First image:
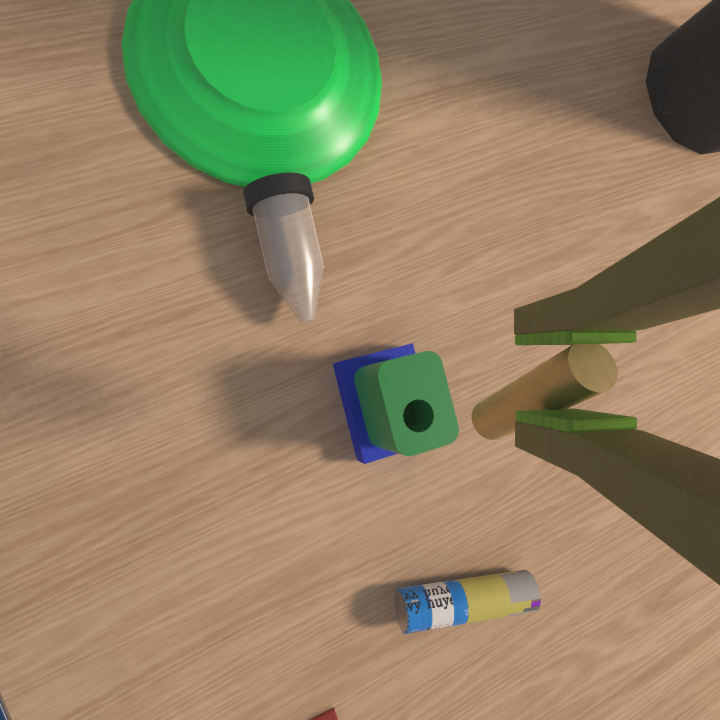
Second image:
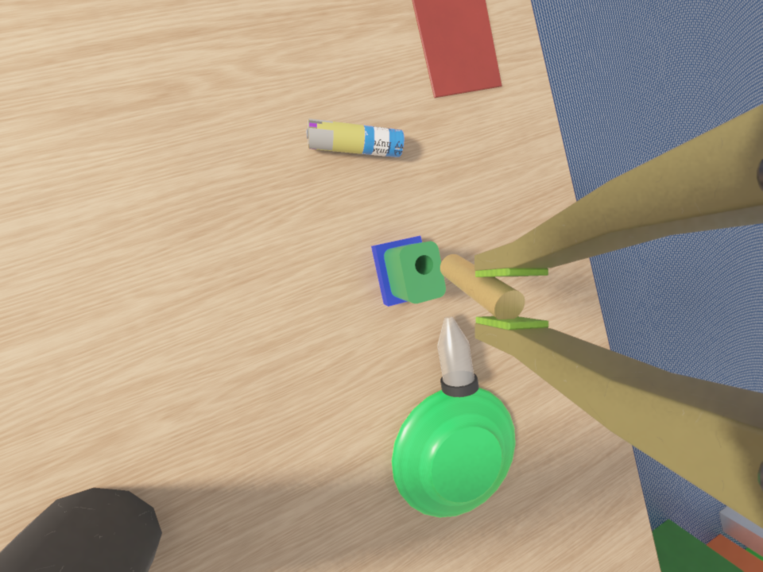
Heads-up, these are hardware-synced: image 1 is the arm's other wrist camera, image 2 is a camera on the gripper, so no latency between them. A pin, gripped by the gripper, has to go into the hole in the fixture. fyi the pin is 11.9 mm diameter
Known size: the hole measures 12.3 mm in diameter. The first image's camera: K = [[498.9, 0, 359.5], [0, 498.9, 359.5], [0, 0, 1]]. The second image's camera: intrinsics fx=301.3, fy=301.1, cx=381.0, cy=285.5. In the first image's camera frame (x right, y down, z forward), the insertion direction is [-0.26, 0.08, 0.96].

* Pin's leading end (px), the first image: (490, 420)
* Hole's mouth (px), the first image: (418, 415)
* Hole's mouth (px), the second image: (424, 264)
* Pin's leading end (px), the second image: (451, 266)
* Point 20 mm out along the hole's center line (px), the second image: (438, 265)
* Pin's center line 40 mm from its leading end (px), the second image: (501, 300)
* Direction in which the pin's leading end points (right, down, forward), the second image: [-0.23, -0.37, 0.90]
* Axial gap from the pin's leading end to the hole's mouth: 44.6 mm
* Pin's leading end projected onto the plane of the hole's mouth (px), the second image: (417, 264)
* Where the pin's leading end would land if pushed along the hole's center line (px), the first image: (429, 415)
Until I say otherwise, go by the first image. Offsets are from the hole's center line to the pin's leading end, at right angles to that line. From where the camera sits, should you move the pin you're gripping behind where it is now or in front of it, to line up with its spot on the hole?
In front
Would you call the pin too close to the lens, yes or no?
No
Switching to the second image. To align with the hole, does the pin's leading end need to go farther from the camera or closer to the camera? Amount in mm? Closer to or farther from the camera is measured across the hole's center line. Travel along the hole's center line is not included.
Farther, 4.6 mm
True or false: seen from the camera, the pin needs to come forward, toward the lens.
False
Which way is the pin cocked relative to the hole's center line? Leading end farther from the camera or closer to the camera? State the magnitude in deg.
0°
